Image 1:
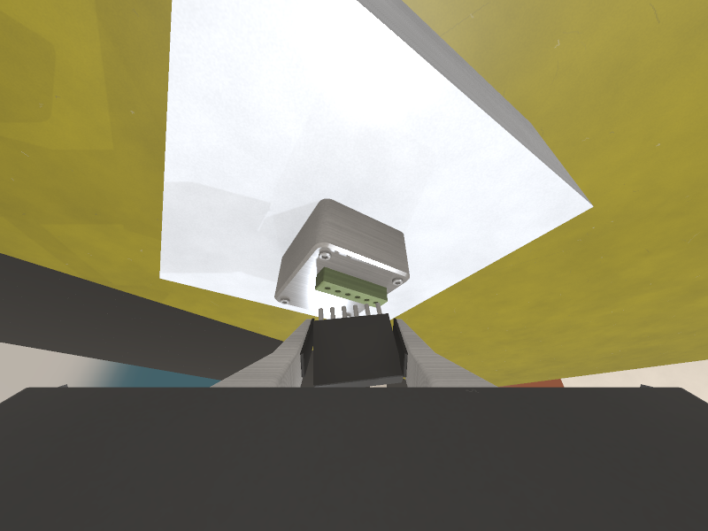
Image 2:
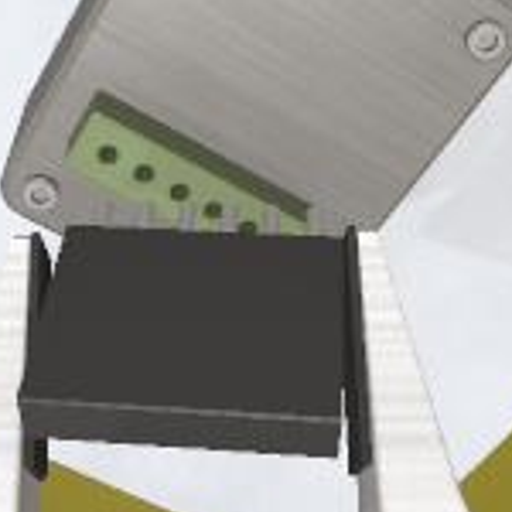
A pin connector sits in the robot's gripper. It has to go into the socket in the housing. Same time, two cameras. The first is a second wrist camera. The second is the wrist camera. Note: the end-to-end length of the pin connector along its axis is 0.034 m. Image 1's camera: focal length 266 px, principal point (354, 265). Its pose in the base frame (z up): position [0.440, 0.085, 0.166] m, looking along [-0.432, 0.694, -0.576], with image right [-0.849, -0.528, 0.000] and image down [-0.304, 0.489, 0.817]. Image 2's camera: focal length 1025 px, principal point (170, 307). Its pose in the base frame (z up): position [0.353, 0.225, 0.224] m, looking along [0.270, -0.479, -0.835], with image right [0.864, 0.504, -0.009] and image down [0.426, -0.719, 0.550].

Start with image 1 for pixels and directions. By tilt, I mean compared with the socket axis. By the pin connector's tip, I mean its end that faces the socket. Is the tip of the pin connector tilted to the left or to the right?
The tip is tilted to the left.
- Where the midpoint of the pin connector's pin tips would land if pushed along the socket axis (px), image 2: (208, 191)
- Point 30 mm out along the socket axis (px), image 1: (352, 365)
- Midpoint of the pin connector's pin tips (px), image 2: (209, 208)
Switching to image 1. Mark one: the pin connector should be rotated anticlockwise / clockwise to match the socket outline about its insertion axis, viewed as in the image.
clockwise
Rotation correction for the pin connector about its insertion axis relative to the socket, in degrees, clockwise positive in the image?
+32
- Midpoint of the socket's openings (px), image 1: (352, 296)
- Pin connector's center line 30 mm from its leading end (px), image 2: (182, 396)
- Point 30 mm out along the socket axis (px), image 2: (200, 340)
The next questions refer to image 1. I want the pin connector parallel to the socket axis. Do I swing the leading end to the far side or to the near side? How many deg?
Near side, 11°
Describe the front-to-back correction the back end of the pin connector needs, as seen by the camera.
Leaning away from the camera
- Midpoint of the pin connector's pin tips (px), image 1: (349, 306)
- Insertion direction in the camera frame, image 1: [0.00, -0.82, 0.58]
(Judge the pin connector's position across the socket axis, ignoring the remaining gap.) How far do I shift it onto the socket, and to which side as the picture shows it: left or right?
1.4 mm to the right
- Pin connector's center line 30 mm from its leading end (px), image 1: (357, 372)
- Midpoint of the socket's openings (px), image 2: (197, 203)
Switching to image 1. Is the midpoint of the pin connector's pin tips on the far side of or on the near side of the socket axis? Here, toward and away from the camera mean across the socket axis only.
Far side
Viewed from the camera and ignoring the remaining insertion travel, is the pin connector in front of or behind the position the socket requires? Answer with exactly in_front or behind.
behind
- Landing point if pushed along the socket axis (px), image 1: (349, 297)
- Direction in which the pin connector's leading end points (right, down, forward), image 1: [-0.11, -0.69, 0.72]
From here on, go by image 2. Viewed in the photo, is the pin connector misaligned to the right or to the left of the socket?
Right
